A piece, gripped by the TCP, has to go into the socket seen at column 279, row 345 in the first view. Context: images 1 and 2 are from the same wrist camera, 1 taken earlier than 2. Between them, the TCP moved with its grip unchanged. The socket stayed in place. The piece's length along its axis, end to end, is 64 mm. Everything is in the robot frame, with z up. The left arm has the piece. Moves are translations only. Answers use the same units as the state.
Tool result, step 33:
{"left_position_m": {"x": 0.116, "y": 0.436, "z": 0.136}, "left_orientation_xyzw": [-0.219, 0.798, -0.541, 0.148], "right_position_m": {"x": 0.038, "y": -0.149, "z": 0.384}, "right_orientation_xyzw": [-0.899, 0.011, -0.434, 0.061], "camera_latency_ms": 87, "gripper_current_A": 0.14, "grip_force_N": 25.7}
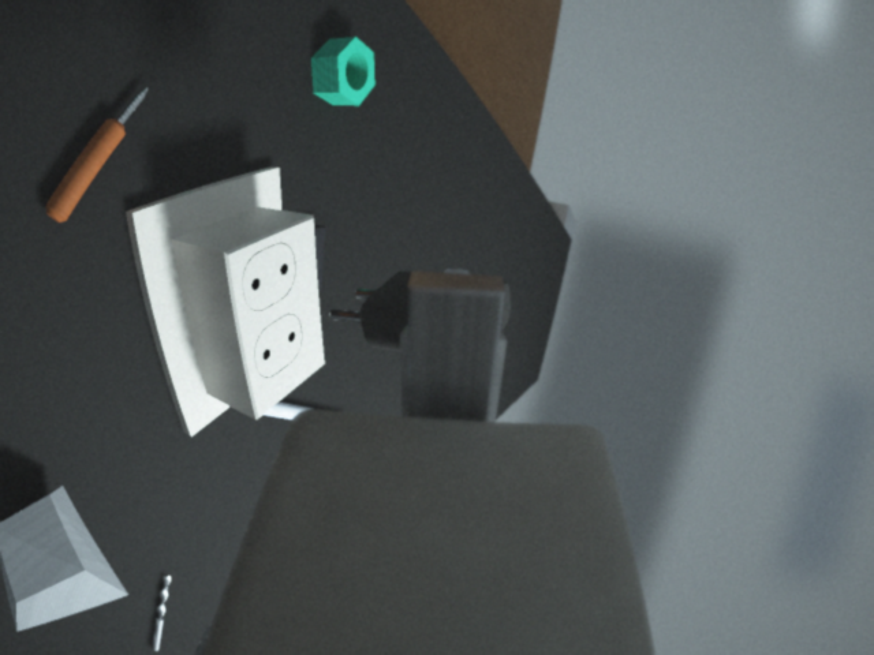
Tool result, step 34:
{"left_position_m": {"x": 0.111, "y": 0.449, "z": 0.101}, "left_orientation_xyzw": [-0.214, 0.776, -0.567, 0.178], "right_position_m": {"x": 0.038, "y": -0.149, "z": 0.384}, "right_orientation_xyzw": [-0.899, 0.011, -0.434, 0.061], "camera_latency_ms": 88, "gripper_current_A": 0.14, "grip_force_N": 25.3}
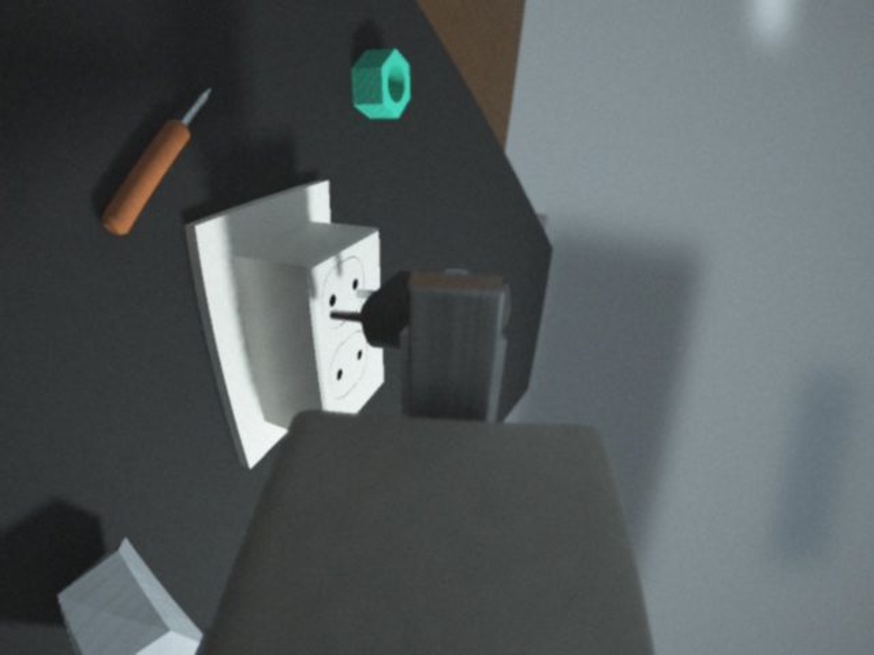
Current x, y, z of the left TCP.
{"x": 0.111, "y": 0.449, "z": 0.101}
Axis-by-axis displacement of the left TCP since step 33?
{"x": -0.005, "y": 0.013, "z": -0.035}
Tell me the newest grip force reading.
25.3 N
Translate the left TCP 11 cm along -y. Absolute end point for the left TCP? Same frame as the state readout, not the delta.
{"x": 0.111, "y": 0.339, "z": 0.101}
